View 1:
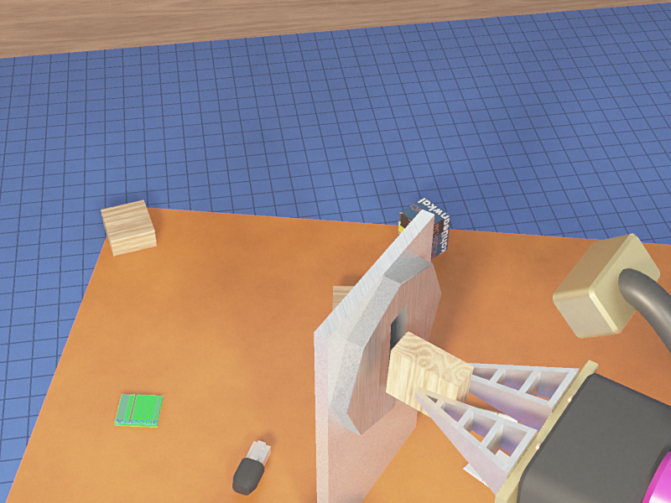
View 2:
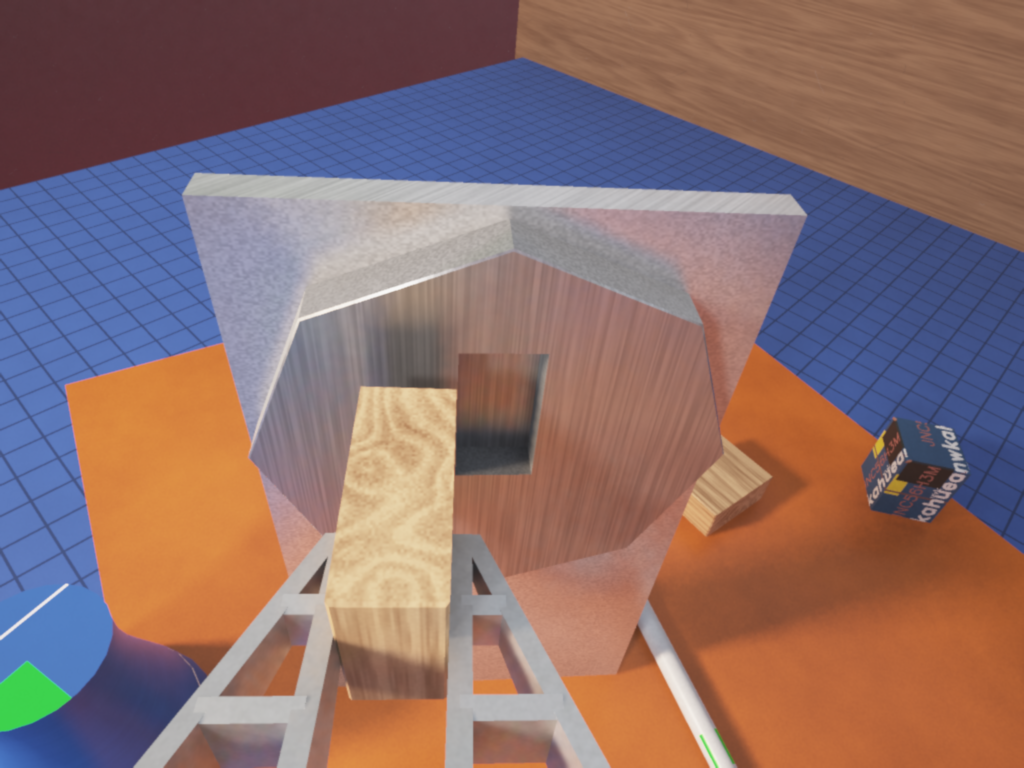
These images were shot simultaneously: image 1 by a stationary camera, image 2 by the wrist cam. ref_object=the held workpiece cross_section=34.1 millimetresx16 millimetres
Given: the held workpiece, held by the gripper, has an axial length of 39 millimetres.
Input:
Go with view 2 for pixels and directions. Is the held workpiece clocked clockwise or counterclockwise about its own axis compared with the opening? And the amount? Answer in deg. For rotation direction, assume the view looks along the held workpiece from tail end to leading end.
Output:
0°

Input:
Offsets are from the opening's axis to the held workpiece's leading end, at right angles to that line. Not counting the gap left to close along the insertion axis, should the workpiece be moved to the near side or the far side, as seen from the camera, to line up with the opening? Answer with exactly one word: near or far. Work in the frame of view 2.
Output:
far

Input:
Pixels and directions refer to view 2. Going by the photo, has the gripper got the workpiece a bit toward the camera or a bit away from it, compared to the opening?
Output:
A bit toward the camera, 2 mm.

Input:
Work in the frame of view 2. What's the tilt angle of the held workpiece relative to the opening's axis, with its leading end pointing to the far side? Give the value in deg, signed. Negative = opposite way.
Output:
-3

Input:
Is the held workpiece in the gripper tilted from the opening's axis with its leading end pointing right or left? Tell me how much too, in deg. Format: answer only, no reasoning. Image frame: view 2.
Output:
2° right

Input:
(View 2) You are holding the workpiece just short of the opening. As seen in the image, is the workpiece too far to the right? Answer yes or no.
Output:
No

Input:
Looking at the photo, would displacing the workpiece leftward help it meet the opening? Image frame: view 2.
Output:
No
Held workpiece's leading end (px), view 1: (396, 361)
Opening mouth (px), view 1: (397, 336)
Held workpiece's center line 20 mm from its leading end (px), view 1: (429, 380)
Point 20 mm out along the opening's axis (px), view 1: (430, 351)
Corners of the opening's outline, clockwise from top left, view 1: (407, 303), (404, 347), (388, 367), (391, 323)
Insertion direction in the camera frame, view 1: [-0.84, -0.37, 0.39]
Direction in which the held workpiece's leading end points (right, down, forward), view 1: [-0.82, -0.43, 0.38]
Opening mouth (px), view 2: (498, 419)
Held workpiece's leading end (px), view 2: (411, 449)
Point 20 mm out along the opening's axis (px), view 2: (505, 500)
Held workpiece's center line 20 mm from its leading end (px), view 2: (403, 543)
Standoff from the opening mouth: 9 mm
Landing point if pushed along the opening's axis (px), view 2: (413, 415)
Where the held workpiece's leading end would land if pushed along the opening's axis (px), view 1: (381, 354)
